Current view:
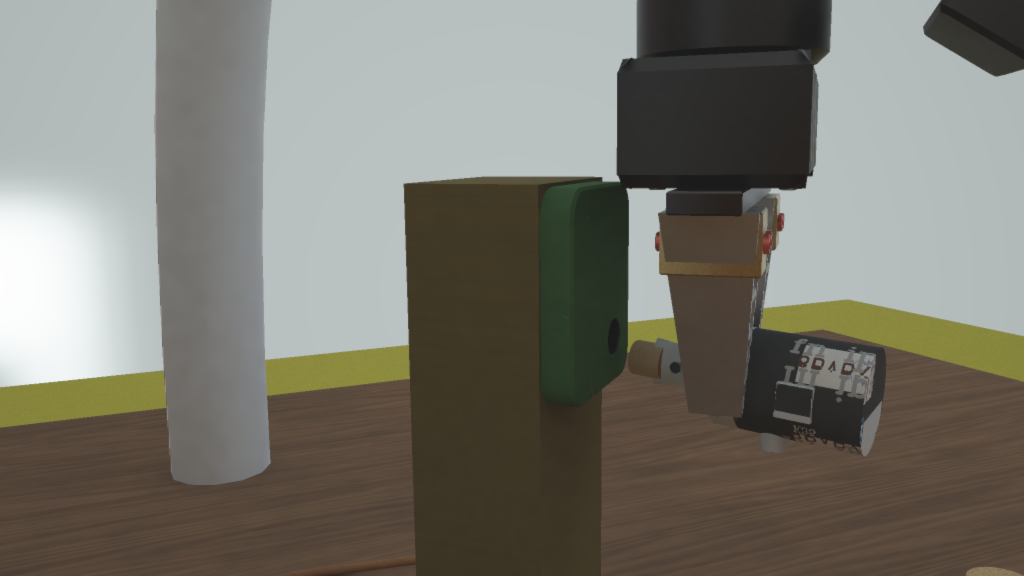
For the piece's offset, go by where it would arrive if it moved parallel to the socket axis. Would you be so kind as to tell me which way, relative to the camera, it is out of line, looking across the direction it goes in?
Away from the camera
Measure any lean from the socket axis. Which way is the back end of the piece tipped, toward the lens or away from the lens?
Toward the lens
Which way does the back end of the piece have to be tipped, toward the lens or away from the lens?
Away from the lens
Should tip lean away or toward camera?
toward
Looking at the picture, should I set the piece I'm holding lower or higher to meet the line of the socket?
higher
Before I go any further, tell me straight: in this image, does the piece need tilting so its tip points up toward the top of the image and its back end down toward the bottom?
No
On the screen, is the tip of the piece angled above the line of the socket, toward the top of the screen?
Yes
